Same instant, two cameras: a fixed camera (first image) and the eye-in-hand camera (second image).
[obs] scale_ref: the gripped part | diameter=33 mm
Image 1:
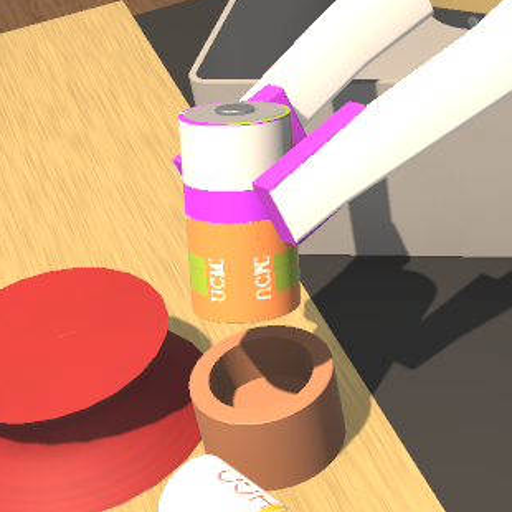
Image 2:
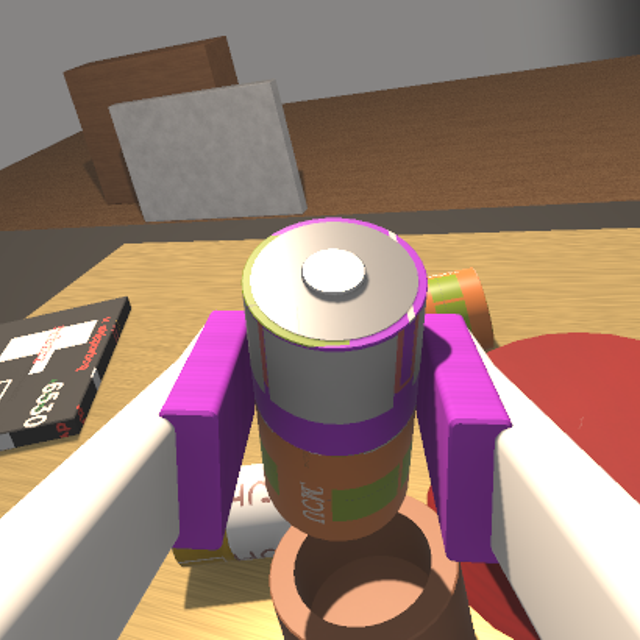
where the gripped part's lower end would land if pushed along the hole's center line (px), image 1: x=261, y=372
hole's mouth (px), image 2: x=361, y=561
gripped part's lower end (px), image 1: x=246, y=305
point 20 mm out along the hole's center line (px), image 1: x=250, y=324
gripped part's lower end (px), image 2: x=335, y=468
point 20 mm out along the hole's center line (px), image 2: x=344, y=495
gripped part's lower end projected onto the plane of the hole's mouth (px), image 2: x=360, y=561

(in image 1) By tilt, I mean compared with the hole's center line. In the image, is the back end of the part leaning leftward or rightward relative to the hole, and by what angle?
Rightward, 8.5°

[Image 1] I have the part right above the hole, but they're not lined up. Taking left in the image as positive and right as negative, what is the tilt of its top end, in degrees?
-8.5°
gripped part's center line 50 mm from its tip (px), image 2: x=334, y=317
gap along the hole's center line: 27.8 mm
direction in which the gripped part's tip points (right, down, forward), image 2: [0.05, 0.81, 0.58]
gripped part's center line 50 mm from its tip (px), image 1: x=237, y=147

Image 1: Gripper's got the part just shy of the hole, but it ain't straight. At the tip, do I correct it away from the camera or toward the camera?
Away

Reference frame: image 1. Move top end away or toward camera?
toward
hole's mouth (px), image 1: x=261, y=372

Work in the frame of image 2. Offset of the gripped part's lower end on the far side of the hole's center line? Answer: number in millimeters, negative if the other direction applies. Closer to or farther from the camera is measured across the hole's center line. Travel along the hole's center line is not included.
0.0
